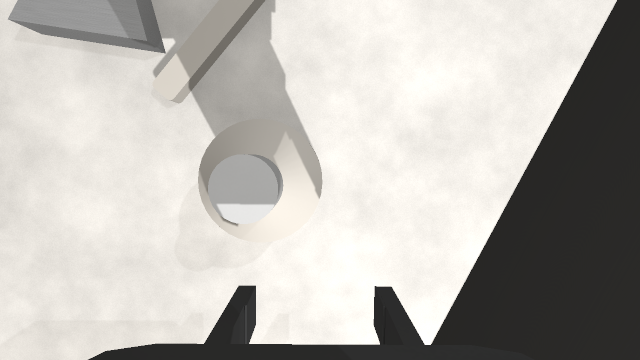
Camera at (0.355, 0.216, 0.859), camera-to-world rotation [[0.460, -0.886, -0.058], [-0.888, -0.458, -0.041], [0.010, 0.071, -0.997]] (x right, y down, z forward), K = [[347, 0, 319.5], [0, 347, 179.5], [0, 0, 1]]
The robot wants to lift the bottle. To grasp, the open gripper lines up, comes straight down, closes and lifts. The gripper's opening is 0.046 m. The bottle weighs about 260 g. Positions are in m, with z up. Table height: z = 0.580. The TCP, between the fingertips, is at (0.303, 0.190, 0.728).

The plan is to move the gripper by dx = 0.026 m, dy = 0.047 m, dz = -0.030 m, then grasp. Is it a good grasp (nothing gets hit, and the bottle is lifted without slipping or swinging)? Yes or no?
Yes

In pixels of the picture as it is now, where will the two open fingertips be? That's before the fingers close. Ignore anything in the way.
(201, 184) and (300, 185)

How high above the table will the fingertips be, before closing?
0.117 m
